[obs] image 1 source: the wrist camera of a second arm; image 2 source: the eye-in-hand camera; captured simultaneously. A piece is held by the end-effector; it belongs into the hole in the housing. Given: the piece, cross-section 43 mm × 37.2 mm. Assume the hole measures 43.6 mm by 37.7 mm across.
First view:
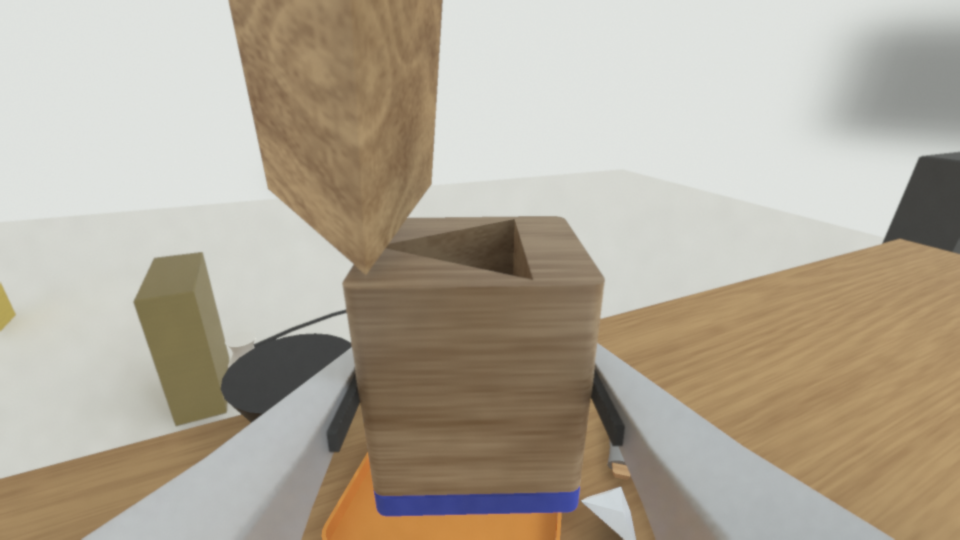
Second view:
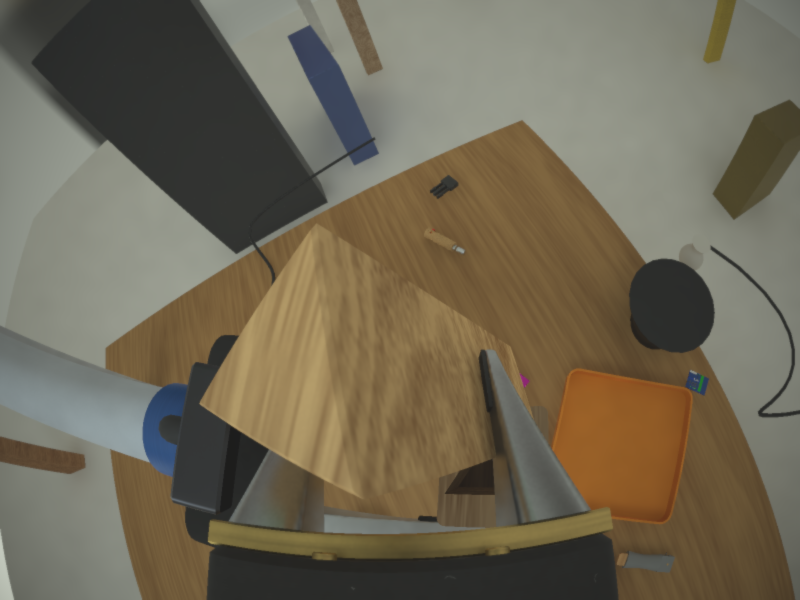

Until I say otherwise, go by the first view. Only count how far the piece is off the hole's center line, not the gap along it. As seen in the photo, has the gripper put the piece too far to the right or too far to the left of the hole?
It has put it too far to the left.
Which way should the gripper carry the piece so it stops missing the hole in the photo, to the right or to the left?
It should carry it to the right.
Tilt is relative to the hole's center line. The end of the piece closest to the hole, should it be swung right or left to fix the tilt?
It should be swung right.
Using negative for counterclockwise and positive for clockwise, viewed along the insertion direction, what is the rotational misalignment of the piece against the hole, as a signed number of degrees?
+14.1°
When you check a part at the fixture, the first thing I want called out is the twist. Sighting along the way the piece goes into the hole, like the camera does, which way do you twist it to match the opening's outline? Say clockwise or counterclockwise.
counterclockwise
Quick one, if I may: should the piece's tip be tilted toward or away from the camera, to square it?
Toward
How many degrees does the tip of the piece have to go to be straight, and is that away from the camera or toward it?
16.8°, toward the camera
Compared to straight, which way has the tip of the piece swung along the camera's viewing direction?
Away from the camera
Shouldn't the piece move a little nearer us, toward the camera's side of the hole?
Yes
